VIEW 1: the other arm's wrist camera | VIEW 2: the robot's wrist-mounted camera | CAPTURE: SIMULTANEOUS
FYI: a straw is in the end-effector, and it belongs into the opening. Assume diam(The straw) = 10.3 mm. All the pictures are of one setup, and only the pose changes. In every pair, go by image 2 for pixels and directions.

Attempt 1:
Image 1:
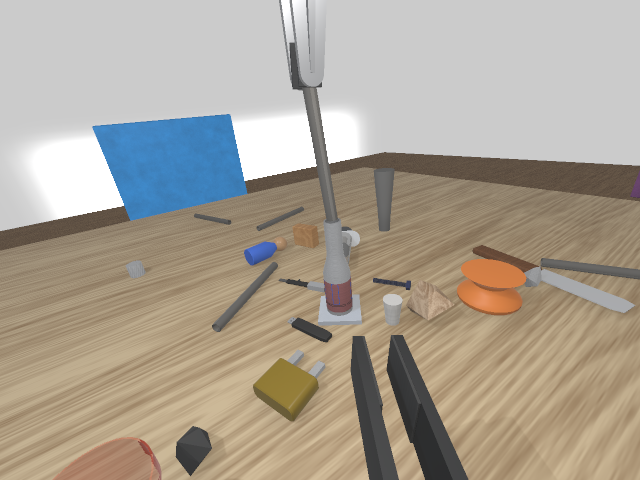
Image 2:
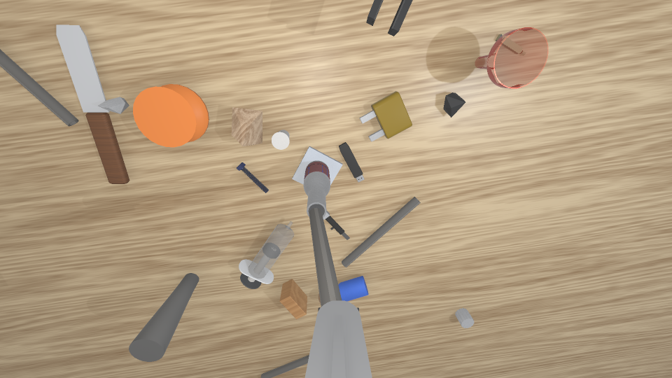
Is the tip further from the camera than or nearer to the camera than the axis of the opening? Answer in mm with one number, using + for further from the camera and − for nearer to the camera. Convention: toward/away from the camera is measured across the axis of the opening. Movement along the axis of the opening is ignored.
1.7
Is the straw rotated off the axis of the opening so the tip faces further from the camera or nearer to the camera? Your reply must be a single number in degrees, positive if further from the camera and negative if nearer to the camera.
1.2
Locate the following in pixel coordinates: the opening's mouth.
(316, 211)
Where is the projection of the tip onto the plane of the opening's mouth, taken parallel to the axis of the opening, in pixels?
(315, 213)
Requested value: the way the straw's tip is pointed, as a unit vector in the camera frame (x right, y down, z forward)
[-0.16, -0.37, 0.92]

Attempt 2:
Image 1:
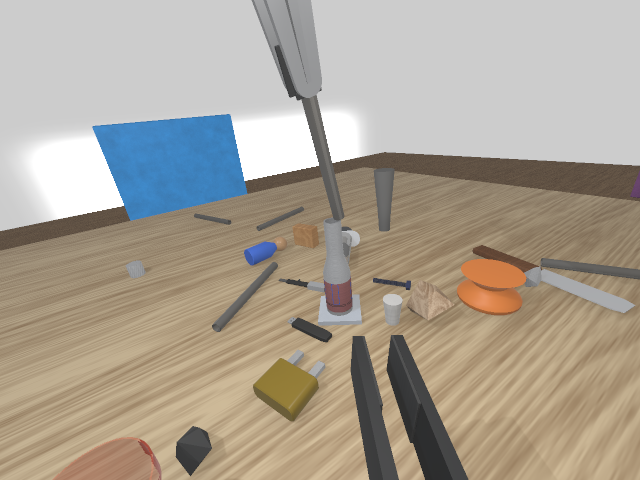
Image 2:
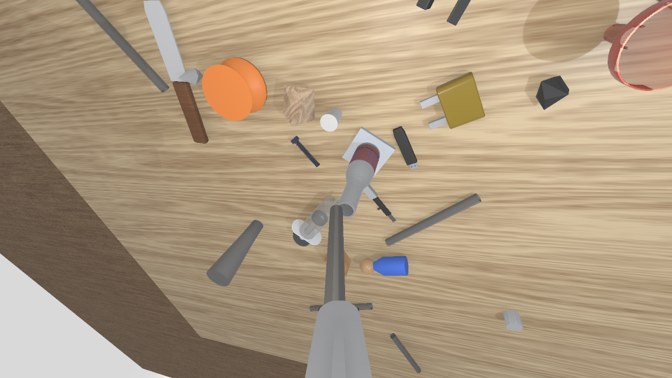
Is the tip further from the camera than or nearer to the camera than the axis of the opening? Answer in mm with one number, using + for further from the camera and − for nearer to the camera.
2.3
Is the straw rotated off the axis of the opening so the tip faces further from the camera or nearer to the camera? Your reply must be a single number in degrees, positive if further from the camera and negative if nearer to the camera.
17.8
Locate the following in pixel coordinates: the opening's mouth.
(345, 210)
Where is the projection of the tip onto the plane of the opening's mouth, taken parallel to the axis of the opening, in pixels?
(337, 208)
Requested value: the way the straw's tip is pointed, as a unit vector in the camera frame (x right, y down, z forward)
[0.00, -0.39, 0.92]
